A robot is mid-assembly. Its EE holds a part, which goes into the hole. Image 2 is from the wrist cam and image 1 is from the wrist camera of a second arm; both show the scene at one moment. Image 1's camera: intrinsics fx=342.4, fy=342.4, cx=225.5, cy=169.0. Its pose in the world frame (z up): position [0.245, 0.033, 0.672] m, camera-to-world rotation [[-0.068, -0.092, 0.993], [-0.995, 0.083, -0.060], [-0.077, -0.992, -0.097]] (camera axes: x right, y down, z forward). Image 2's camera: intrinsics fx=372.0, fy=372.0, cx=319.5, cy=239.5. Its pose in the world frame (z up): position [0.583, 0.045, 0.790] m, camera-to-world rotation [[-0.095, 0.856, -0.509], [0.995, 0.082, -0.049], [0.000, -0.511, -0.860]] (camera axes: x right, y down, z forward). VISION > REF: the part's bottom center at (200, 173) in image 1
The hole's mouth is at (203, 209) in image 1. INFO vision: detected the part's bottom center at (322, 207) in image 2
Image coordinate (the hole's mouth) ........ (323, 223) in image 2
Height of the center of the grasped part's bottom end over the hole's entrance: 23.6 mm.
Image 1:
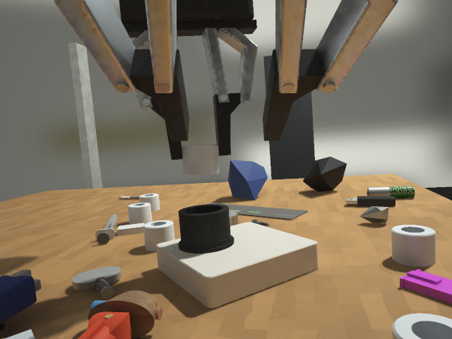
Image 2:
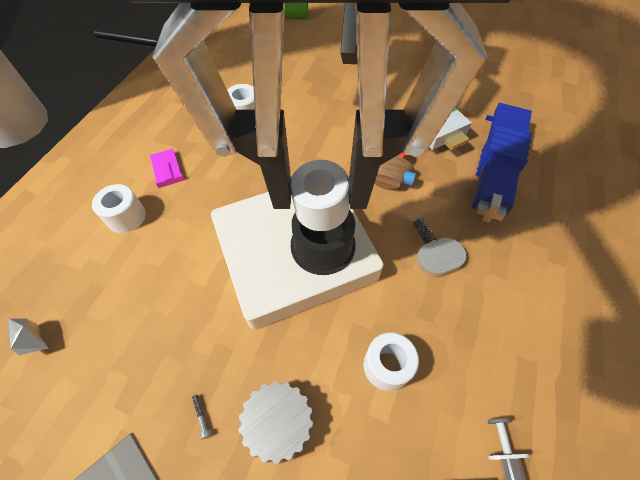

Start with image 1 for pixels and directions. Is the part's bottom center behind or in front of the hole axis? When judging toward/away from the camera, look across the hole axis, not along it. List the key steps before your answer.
Image 1: bottom at (200, 173), hole at (203, 209)
Image 2: bottom at (322, 207), hole at (323, 223)
Let g be the gap along the axis, d the offset away from image 1's camera, and s the offset to the right in image 1
s ≈ 0.2 mm
In image 1 it looks 24.4 mm out along the axis: 0.98 g + 0.21 d = 24.4
In image 2 it looks 7.5 mm out along the axis: 0.55 g - 0.83 d + 0.05 s = 7.5
Solving: g = 23.5 mm, d = 6.5 mm
Answer: Behind

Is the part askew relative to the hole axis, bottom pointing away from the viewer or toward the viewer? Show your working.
If it were straight, the part would be seen about 84° from end-on
It's seen about 88° from end-on
Its rear end leans 88 - 84 = 4° away from the viewer, so its bottom points toward the viewer
Answer: Toward
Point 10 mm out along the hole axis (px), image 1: (202, 194)
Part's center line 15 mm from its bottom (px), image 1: (200, 152)
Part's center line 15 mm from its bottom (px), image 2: (319, 189)
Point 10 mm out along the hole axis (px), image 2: (323, 212)
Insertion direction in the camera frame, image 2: [0.00, 0.51, 0.86]
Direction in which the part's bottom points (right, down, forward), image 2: [0.07, 0.45, 0.89]
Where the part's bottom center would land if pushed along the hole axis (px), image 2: (321, 233)
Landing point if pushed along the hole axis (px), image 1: (203, 207)
